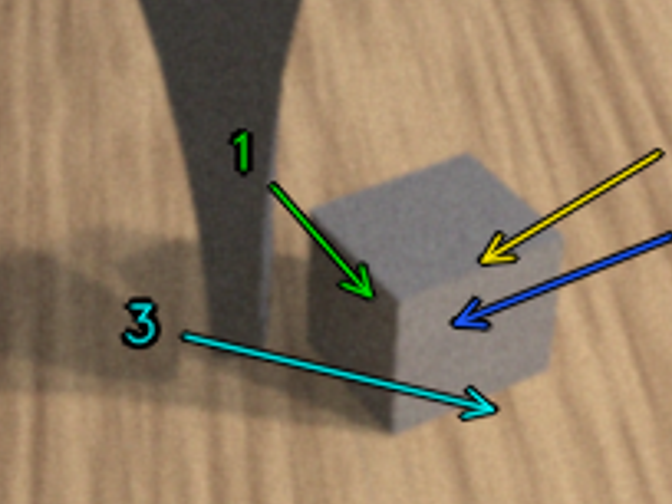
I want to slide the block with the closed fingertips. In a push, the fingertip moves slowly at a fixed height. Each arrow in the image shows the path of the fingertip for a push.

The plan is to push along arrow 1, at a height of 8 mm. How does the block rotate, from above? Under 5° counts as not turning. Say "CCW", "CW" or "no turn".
CCW
